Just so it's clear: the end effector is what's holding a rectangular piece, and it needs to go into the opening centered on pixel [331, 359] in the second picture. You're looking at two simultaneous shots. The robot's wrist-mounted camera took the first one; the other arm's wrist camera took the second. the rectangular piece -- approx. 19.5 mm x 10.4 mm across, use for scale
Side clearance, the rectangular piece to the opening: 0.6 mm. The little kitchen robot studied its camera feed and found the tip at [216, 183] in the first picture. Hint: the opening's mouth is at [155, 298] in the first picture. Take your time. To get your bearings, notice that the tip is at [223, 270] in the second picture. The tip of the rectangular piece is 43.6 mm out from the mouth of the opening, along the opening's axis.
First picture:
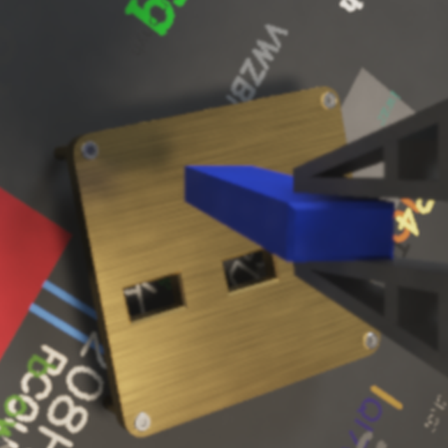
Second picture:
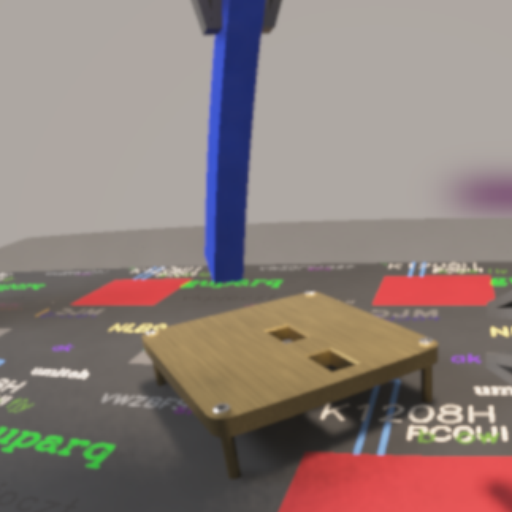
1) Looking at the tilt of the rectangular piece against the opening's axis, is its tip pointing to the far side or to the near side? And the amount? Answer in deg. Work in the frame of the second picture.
16.6° to the far side
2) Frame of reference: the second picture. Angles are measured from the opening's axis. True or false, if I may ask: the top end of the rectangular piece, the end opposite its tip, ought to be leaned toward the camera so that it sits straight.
False
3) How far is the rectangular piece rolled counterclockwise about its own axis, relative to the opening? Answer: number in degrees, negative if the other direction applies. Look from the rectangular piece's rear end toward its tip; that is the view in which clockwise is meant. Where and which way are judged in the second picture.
-10.9
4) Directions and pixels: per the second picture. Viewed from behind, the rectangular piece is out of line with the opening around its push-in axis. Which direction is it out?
Clockwise
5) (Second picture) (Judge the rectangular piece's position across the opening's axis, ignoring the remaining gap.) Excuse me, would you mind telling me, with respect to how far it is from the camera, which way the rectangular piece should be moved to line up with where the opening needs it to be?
Farther from the camera
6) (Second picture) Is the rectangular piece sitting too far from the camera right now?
No
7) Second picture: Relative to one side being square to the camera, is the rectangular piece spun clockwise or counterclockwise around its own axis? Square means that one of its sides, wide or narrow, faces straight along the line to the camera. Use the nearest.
Counterclockwise
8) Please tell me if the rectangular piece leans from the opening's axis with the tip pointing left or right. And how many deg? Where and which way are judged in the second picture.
8.5° left
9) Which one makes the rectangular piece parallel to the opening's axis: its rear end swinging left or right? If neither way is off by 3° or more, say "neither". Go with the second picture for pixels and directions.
Left
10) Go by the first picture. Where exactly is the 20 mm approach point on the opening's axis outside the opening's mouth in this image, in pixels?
[183, 305]
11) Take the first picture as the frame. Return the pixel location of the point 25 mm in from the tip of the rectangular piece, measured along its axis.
[236, 190]
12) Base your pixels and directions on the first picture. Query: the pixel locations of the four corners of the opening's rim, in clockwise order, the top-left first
[125, 289], [178, 273], [185, 306], [131, 322]
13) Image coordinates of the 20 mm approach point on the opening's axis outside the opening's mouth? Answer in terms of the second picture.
[327, 312]
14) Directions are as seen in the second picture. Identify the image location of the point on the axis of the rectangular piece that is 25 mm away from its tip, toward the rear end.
[225, 206]
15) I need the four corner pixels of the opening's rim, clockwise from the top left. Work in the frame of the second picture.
[306, 355], [330, 348], [357, 363], [332, 371]
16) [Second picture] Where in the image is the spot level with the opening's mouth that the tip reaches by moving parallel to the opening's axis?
[238, 380]
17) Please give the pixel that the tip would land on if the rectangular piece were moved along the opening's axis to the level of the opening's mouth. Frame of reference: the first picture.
[151, 182]
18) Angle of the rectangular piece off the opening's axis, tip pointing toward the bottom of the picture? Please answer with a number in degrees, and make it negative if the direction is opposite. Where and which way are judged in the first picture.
-7.2
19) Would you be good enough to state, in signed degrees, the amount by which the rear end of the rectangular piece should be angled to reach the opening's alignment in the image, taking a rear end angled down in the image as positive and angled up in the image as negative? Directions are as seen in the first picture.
-7.2°
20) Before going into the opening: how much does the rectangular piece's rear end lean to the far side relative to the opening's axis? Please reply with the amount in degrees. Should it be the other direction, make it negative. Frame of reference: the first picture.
-17.1
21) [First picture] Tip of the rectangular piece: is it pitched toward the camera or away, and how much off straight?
Away, 17.1°
